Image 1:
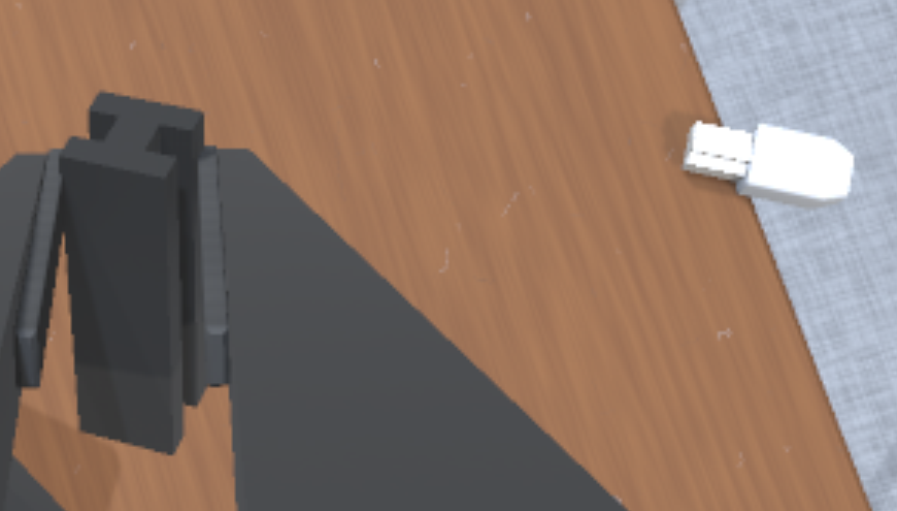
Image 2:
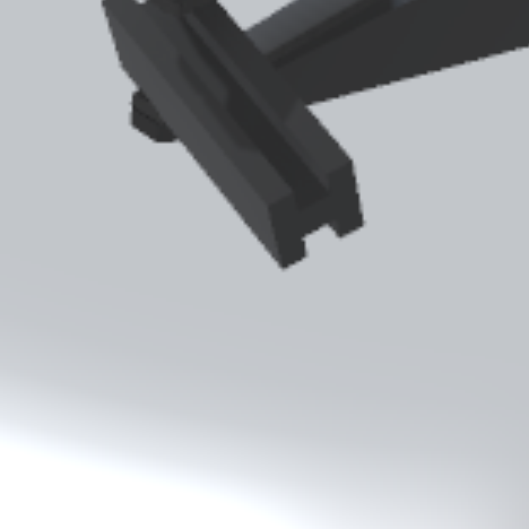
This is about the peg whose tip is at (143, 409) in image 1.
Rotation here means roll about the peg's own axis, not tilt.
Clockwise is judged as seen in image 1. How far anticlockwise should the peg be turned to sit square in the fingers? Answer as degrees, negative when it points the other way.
20
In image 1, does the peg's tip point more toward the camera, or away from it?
away
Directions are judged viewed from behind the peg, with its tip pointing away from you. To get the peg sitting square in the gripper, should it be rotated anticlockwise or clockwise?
anticlockwise
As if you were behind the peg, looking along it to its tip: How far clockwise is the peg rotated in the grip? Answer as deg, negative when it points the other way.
20
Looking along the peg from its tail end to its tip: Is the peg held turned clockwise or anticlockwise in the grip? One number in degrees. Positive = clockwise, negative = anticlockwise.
20
